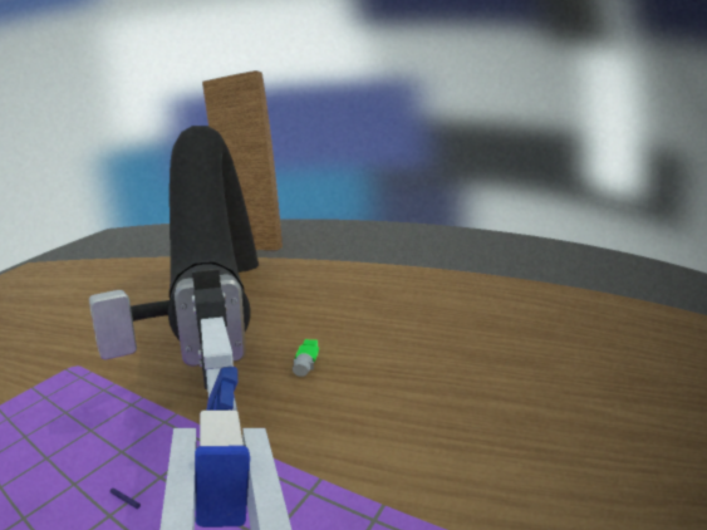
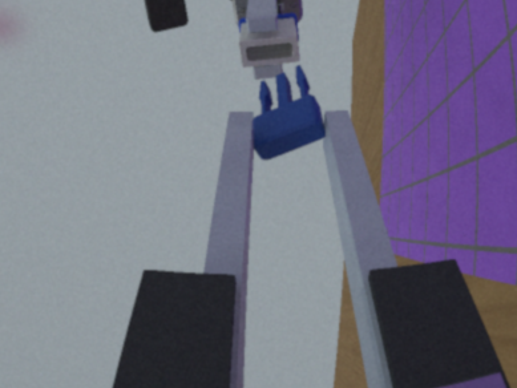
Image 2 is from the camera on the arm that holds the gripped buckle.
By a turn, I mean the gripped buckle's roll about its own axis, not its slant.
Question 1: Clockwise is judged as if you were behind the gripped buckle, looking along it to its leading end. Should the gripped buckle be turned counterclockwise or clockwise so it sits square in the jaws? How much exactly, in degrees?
25.4° clockwise

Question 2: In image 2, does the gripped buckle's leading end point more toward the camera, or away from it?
away
